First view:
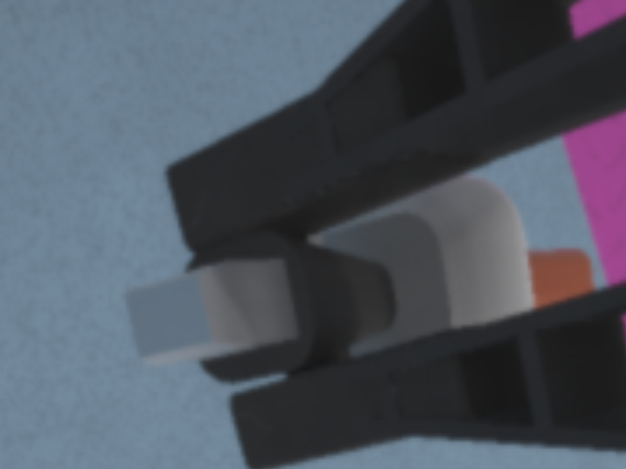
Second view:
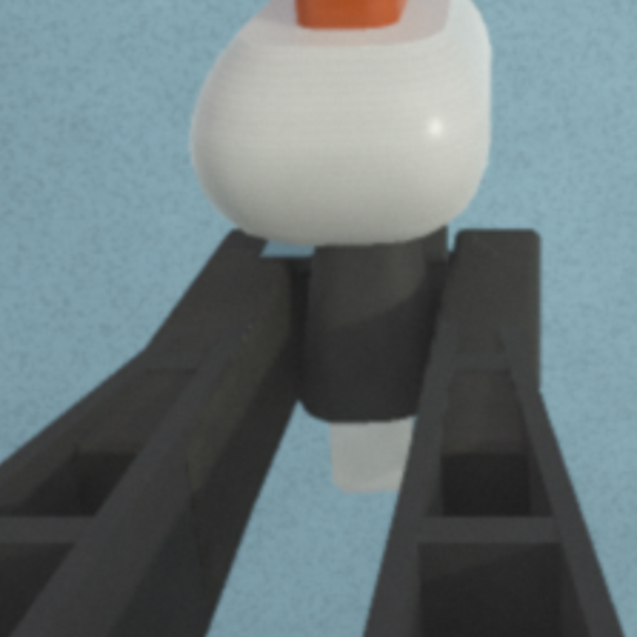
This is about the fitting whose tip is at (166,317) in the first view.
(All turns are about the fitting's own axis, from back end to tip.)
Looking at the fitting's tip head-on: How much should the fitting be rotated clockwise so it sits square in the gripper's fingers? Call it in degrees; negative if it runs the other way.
-4
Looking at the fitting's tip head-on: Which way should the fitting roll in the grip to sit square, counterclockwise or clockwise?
Counterclockwise
